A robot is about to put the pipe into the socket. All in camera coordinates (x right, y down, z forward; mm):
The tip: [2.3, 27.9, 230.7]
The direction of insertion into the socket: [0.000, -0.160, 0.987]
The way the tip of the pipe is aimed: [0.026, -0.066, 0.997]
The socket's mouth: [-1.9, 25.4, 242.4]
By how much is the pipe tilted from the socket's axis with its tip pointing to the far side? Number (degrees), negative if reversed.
5

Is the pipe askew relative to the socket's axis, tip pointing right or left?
Right

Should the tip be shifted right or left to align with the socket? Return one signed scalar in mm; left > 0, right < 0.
4

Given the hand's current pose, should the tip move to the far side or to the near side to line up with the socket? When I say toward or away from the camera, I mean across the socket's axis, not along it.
Near side
